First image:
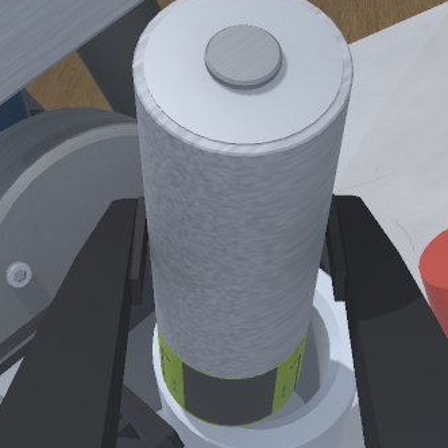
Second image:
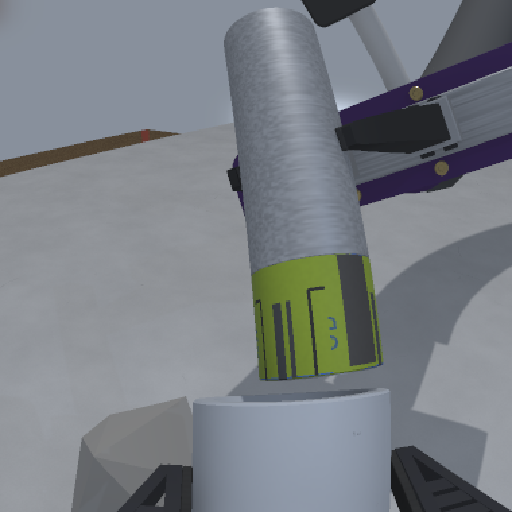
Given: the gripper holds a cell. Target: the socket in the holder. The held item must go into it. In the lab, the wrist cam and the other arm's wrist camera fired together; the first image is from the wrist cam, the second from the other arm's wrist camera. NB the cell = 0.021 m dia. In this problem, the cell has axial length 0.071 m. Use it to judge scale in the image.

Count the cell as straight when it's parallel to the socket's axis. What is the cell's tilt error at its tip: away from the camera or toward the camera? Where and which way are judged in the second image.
The tip is off by 2° away from the camera.

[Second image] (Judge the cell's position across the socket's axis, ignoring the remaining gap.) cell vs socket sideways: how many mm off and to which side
5.1 mm, right

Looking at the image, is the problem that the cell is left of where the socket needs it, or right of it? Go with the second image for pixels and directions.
It's right of it.

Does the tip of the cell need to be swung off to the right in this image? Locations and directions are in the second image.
No.

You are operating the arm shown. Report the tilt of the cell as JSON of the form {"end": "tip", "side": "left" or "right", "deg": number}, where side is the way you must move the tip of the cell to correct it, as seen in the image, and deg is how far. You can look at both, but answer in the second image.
{"end": "tip", "side": "left", "deg": 3}
